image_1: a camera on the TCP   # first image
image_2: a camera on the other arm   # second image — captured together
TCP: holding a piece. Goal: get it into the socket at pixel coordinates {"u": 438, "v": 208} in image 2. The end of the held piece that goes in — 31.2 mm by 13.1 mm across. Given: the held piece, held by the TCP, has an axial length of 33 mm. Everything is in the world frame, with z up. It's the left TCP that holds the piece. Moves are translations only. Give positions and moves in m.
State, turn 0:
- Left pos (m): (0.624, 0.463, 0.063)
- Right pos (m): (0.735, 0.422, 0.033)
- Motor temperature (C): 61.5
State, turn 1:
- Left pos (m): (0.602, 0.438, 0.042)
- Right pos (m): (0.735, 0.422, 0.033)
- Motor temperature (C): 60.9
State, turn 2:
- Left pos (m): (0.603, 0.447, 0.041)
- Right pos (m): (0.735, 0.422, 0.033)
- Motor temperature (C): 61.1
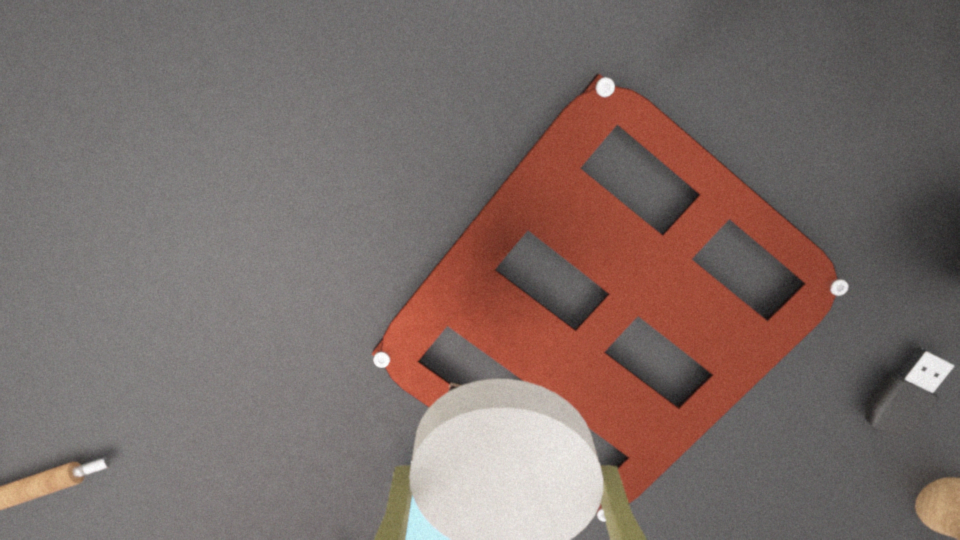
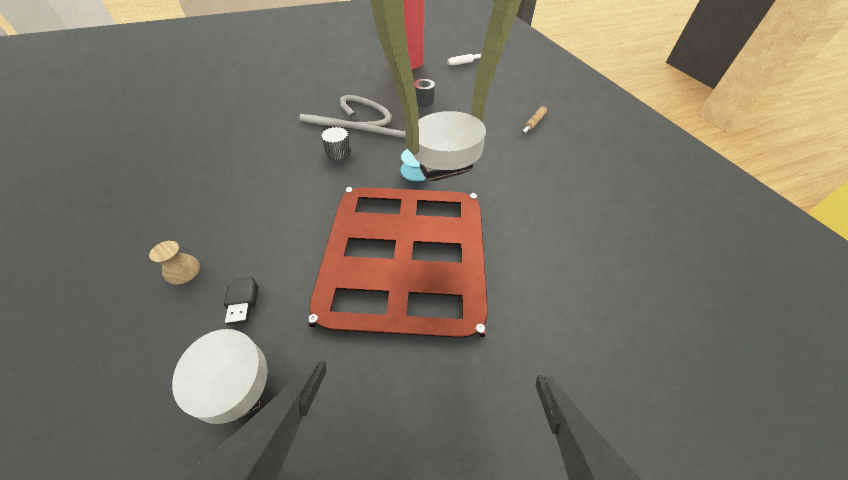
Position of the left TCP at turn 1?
(0.602, 0.438, 0.042)

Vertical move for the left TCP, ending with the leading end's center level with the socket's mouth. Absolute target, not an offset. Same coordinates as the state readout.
(0.603, 0.447, -0.009)

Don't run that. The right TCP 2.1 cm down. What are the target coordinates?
(0.735, 0.422, 0.012)
